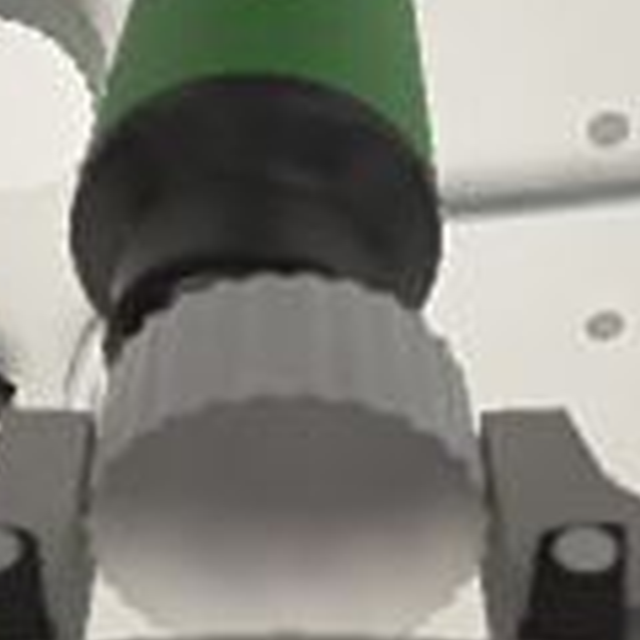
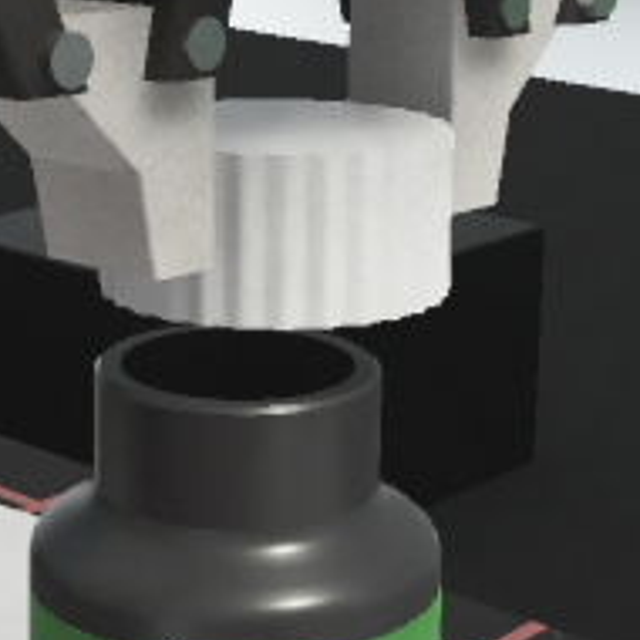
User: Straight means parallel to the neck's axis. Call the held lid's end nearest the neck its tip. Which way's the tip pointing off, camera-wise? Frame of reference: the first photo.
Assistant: Away from the camera.
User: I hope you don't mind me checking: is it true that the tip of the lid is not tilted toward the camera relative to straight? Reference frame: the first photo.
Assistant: Yes
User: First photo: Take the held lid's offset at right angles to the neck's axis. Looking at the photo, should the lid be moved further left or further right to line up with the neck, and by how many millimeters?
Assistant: Further left, 4.1 mm
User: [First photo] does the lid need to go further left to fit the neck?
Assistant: yes
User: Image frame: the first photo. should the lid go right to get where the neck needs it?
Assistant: no
